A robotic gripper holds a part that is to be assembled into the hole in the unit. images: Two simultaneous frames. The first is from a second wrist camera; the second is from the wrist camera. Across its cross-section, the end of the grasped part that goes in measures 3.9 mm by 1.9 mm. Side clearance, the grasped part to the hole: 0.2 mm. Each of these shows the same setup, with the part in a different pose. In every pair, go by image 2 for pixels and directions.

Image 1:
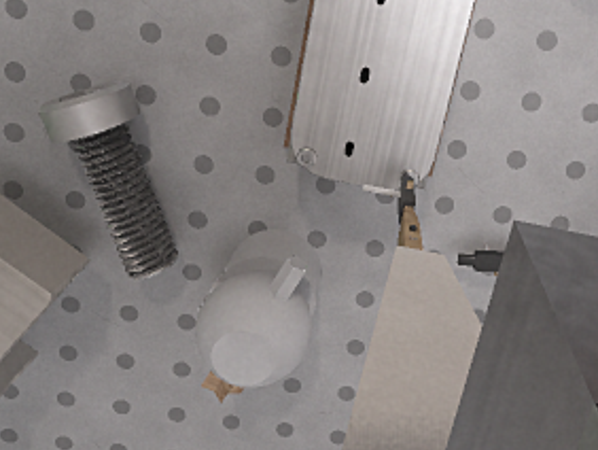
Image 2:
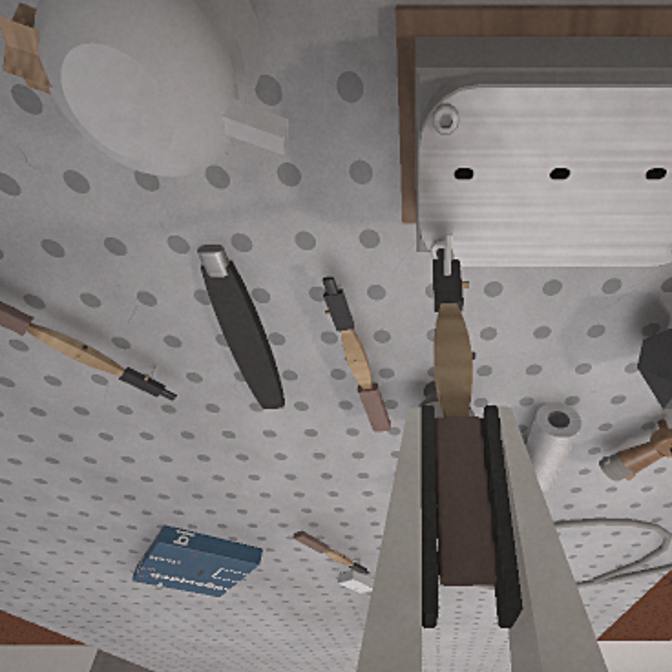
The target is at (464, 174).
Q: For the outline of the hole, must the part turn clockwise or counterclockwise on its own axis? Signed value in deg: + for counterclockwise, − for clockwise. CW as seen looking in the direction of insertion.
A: 0
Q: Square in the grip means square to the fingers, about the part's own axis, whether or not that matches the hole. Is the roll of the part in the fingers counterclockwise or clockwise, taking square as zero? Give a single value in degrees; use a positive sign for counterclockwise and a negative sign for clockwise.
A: 0
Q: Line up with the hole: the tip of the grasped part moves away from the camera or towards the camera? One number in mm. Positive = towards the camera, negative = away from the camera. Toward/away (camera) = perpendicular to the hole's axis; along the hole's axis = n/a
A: 15.4

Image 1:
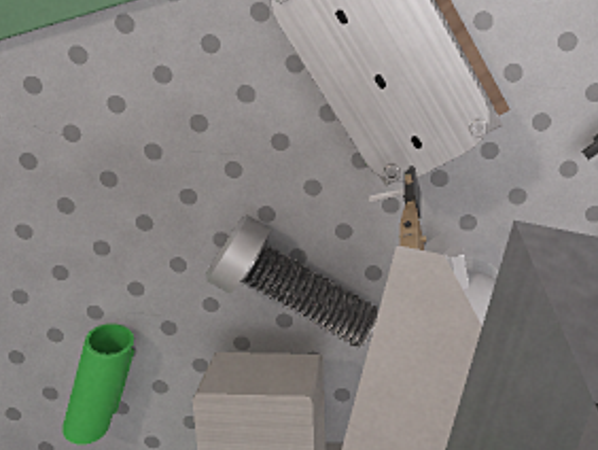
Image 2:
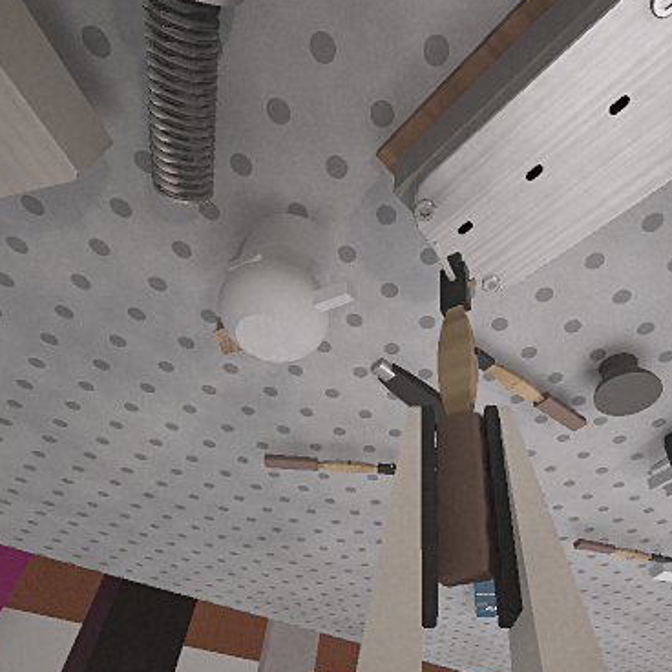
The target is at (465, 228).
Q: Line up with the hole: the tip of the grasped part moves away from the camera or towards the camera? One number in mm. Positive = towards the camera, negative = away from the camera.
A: -0.7

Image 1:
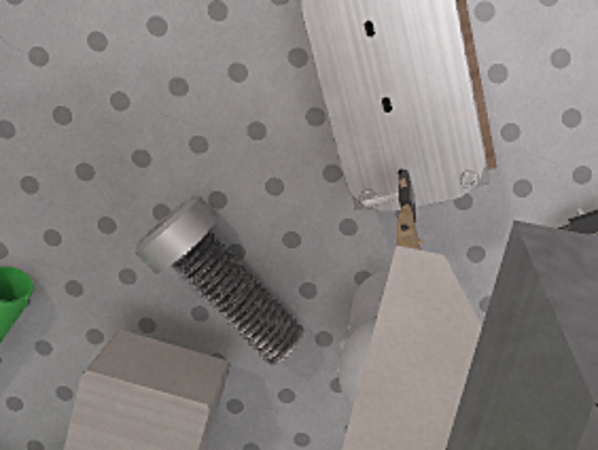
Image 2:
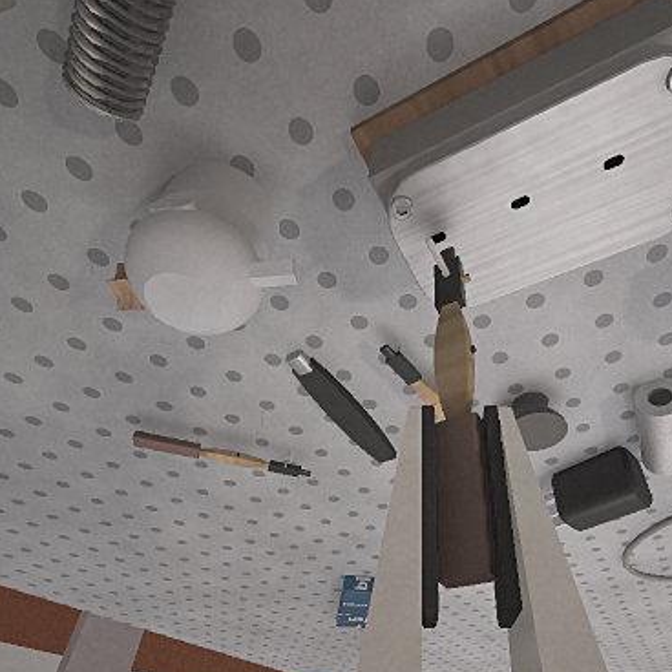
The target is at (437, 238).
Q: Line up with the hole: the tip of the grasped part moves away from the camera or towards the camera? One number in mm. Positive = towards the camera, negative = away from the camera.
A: 0.6

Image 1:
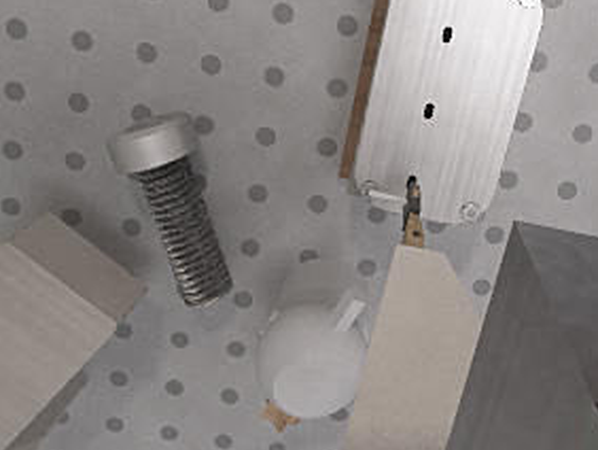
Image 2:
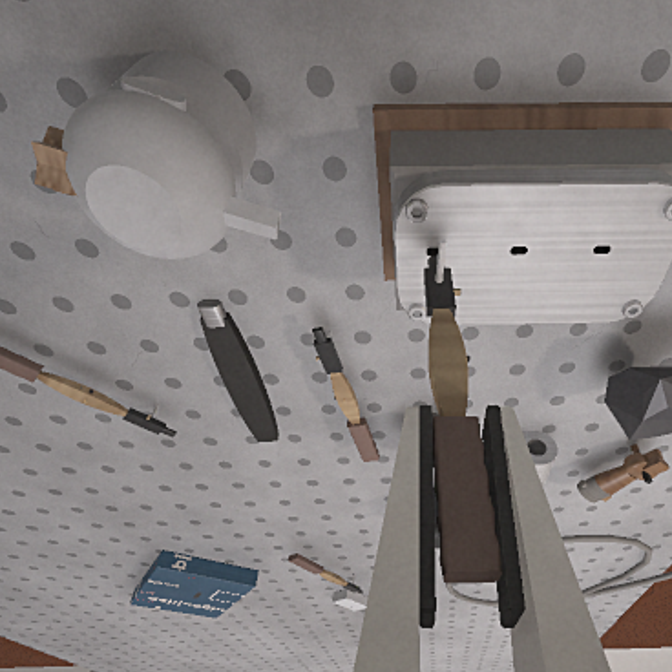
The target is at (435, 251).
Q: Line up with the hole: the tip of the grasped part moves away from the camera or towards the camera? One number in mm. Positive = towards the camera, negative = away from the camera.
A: 0.1
